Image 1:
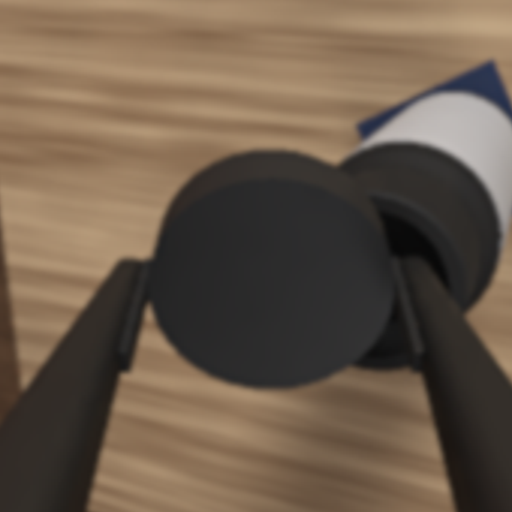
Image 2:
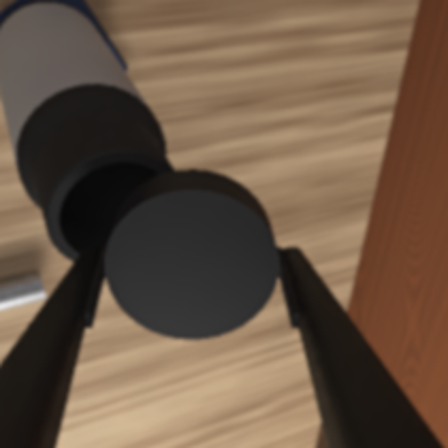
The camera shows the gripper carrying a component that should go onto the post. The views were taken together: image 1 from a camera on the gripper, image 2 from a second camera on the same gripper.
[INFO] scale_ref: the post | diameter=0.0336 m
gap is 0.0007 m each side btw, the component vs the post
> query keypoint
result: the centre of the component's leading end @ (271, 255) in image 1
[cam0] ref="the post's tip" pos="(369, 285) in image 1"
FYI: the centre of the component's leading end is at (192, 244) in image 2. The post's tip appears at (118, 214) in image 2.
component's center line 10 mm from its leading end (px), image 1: (271, 285)

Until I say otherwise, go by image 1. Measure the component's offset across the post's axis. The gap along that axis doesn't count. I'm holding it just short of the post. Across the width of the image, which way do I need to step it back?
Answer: To the right.

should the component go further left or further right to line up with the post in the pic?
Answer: further right
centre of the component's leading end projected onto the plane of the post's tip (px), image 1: (286, 240)

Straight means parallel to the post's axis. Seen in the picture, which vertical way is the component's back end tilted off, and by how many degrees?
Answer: Down, 10°

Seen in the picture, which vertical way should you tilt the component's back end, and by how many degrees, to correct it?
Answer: Up, 10°
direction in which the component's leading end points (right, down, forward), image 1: [0.00, -0.50, 0.87]
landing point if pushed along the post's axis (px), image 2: (180, 224)

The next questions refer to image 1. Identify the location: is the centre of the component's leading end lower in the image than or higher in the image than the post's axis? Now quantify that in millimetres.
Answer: higher, 6.6 mm

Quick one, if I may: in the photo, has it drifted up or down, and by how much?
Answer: Up, 6.6 mm
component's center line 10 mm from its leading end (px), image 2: (192, 266)
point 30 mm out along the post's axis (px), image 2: (155, 298)
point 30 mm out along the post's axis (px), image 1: (321, 358)

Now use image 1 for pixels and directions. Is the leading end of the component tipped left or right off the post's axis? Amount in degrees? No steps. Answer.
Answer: left, 19°

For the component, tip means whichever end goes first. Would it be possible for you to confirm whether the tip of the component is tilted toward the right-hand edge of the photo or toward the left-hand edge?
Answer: It is tilted toward the left-hand edge.
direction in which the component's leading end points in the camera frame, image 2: [0.00, -0.50, 0.87]
